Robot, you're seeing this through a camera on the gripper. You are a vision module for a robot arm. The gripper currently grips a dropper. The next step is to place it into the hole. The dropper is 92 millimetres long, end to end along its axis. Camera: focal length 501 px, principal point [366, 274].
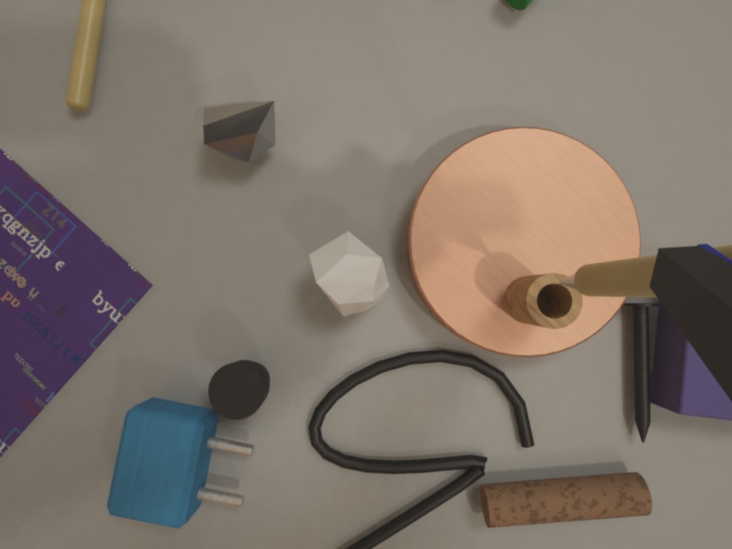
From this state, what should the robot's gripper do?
Shift the dropper 0.57 cm toward the bottom of the picture. Then slide it straight in.
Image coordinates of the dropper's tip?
[561, 281]
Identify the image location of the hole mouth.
[554, 300]
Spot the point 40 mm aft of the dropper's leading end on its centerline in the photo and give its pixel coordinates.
[631, 277]
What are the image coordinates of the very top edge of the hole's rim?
[554, 283]
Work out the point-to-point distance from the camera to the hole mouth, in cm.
16.5 cm
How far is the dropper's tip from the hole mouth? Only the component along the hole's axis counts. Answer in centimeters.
0.72 cm
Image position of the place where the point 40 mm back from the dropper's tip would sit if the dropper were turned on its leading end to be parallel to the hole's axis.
[631, 277]
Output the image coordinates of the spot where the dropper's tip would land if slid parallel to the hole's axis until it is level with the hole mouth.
[552, 282]
